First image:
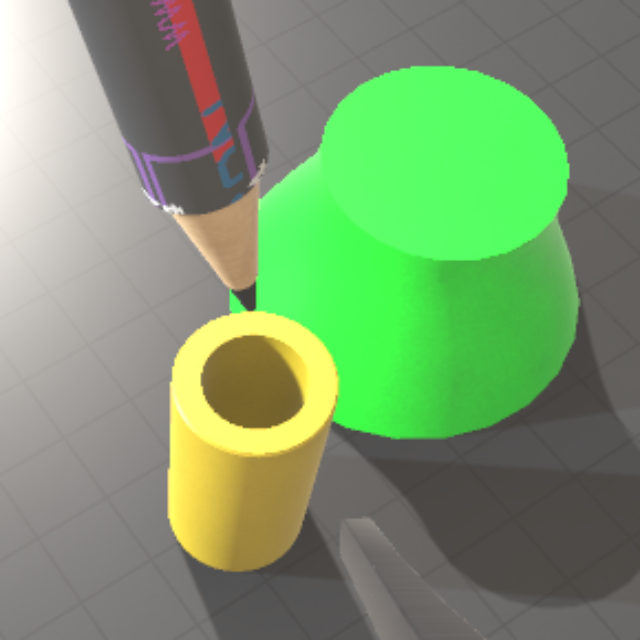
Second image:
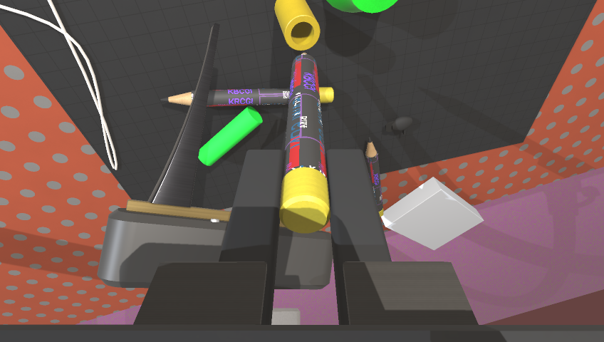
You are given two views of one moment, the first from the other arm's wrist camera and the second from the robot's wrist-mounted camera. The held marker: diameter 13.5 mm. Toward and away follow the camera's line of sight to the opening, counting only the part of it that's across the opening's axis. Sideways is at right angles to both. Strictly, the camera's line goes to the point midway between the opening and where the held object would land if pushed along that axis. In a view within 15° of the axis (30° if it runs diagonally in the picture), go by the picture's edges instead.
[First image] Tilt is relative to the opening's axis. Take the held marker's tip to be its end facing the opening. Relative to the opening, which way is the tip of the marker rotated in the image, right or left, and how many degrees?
Right, 16.1 degrees
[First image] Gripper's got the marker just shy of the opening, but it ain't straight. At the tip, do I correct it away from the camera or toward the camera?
Away
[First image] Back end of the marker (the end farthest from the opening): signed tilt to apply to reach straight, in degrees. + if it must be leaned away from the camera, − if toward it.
-1.7°
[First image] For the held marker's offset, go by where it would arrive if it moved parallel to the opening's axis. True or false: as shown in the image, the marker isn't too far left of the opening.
False
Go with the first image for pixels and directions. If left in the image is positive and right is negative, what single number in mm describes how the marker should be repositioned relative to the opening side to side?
-1.9 mm
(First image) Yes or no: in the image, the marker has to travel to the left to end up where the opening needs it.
No
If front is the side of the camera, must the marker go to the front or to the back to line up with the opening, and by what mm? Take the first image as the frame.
To the back, 3.4 mm.
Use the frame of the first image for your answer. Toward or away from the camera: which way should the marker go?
Away from the camera
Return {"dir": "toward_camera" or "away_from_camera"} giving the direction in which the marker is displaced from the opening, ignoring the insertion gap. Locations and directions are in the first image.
{"dir": "toward_camera"}
